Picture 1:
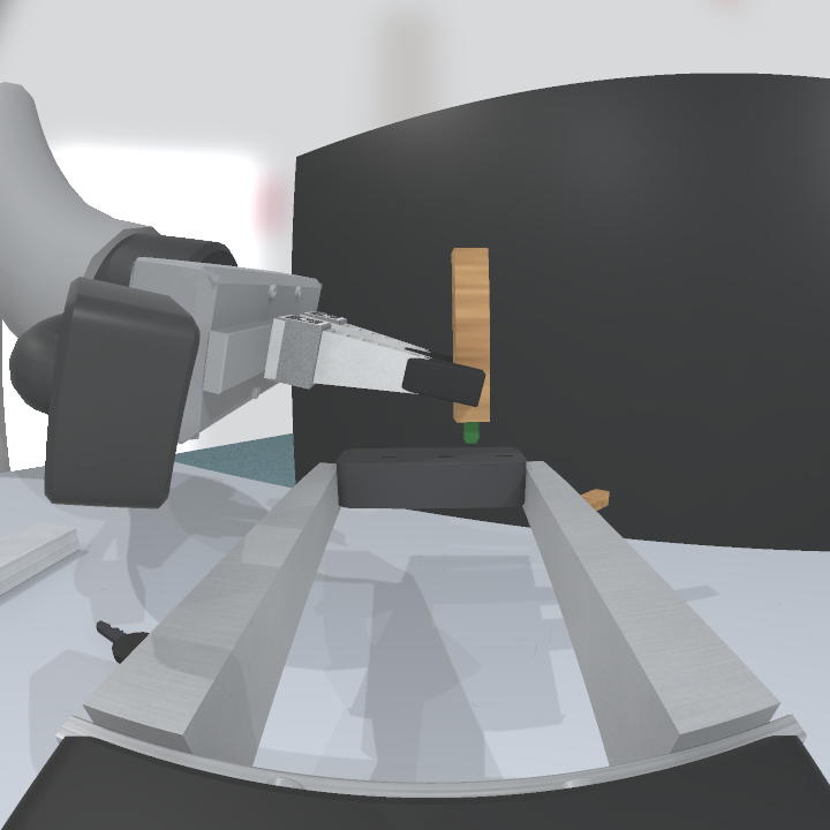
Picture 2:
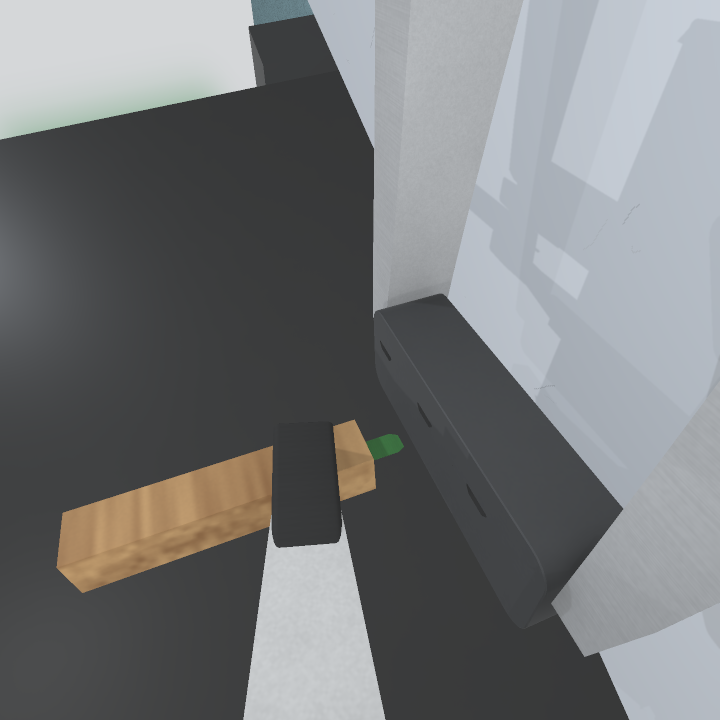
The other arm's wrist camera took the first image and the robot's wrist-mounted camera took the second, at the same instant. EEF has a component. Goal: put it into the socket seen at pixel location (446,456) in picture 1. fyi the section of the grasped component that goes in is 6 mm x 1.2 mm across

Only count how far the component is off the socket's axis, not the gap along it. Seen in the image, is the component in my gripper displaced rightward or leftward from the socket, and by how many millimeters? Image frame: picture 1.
Rightward, 9.1 mm
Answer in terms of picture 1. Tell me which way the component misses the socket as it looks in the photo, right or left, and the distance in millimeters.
Right, 9.1 millimeters
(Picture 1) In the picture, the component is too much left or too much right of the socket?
Too much right
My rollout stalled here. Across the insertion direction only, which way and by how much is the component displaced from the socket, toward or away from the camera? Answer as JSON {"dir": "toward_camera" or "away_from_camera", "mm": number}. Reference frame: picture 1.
{"dir": "away_from_camera", "mm": 22.6}
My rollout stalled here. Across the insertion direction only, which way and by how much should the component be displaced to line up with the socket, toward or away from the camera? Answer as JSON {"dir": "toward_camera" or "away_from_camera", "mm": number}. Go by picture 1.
{"dir": "toward_camera", "mm": 22.6}
